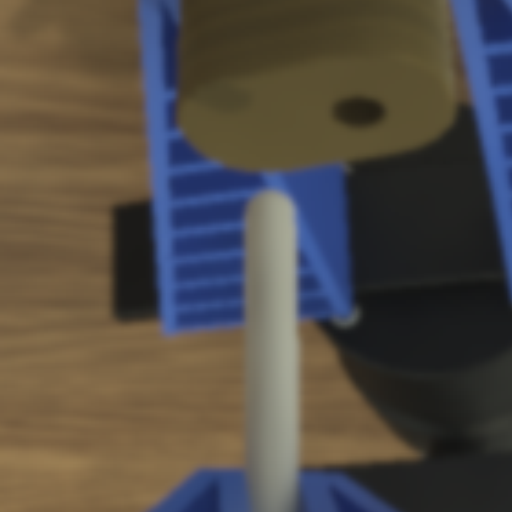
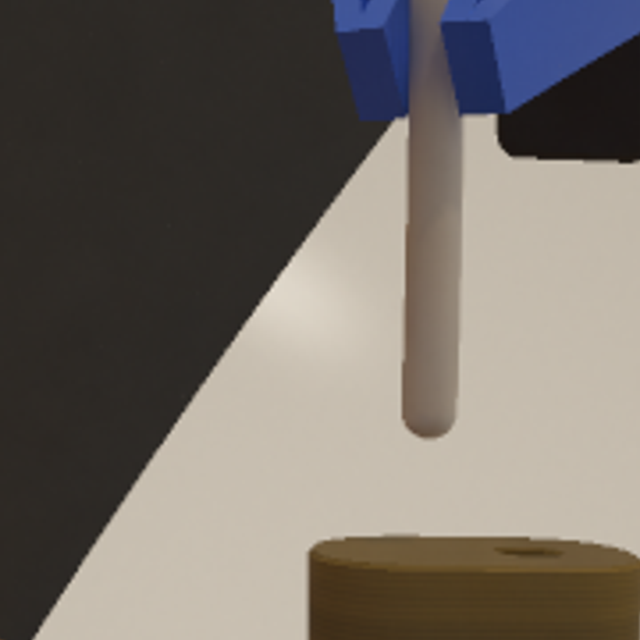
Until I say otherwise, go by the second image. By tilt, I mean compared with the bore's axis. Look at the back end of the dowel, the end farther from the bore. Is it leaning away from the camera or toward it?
Away
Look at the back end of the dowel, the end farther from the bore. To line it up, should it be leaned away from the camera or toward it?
Toward it
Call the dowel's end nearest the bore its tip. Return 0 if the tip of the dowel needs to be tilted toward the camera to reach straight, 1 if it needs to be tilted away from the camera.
1
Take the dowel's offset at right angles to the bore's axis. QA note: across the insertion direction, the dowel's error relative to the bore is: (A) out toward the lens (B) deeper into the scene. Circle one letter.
B
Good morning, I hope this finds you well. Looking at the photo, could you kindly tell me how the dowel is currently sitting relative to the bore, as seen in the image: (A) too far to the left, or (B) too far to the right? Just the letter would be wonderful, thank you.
A
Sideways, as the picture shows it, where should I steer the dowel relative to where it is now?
Further right
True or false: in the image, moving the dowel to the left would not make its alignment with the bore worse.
False
